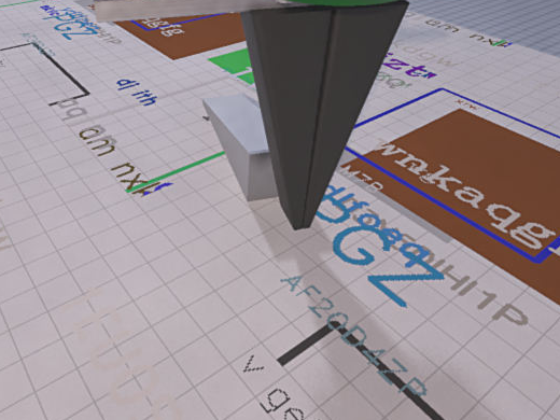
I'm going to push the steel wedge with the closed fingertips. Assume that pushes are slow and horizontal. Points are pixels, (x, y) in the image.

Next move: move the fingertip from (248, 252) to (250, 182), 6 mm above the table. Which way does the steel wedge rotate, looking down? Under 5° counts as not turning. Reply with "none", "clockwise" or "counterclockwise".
none
